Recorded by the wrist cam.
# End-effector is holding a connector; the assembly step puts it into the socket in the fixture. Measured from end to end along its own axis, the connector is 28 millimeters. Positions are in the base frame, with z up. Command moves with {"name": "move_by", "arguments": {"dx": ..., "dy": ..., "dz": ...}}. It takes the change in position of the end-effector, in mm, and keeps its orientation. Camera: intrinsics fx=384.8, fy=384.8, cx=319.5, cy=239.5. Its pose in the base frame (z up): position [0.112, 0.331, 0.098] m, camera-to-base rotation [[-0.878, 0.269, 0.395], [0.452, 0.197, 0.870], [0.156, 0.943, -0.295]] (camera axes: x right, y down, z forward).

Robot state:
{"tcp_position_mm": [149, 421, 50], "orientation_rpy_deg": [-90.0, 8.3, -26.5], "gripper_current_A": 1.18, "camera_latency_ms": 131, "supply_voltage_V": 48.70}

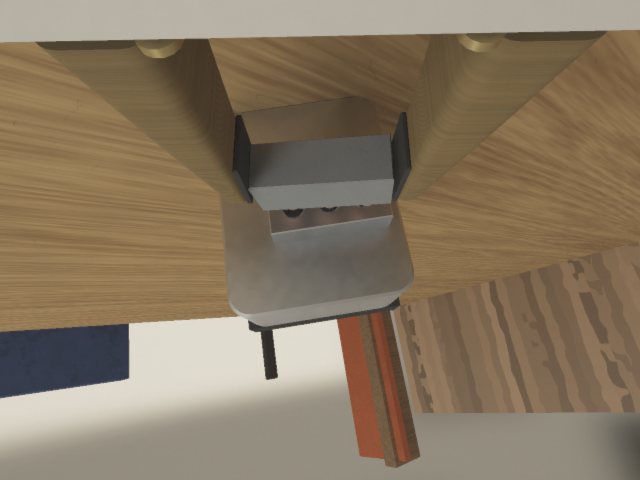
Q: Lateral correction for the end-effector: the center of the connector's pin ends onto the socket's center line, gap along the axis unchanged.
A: {"name": "move_by", "arguments": {"dx": 0, "dy": 0, "dz": -1}}
